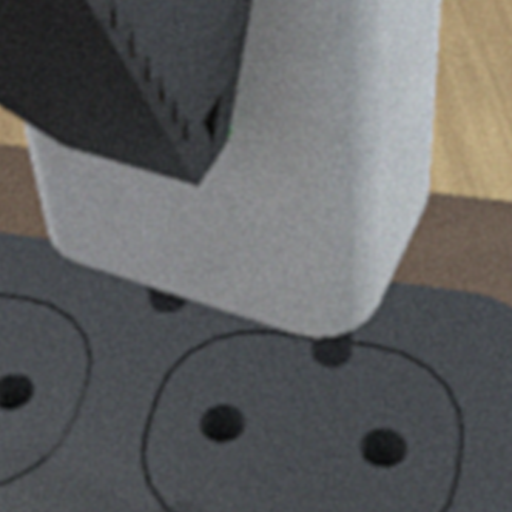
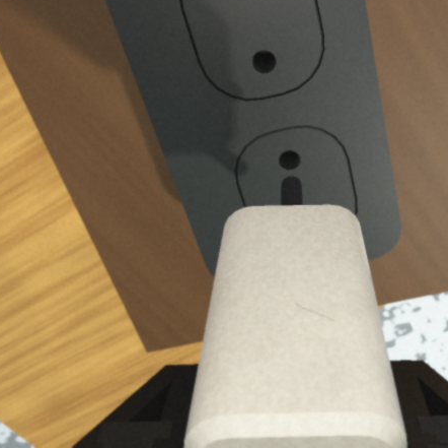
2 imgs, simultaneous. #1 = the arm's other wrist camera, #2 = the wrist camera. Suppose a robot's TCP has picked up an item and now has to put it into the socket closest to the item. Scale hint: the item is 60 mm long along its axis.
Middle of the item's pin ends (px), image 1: (248, 326)
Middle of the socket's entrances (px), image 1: (301, 435)
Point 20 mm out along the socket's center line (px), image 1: (297, 325)
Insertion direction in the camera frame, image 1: [0.06, 0.73, 0.68]
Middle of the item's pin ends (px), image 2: (292, 221)
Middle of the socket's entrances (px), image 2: (297, 191)
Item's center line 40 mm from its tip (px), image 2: (294, 374)
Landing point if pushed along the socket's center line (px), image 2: (288, 176)
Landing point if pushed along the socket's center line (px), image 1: (257, 437)
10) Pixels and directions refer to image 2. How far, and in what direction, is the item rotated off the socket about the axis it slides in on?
12 degrees clockwise
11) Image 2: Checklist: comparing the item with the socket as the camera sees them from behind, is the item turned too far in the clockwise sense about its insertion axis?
Yes
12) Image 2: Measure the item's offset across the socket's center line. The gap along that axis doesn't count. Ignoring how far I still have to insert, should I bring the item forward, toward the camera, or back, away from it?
I should bring it back.
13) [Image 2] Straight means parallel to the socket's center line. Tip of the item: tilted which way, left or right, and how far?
2° to the right
